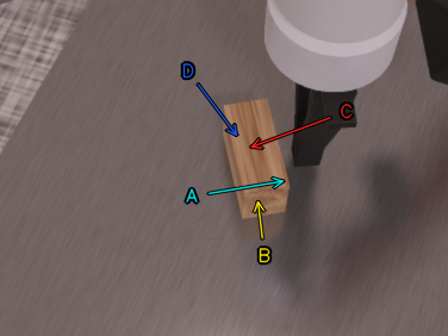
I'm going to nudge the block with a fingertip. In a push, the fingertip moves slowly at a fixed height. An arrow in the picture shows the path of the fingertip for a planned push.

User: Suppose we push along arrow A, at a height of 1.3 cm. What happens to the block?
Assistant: It slides, and turns counterclockwise by about 55° (seen from above).

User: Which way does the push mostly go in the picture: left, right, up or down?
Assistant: right

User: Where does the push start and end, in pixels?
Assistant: From [208, 193] to [282, 181]
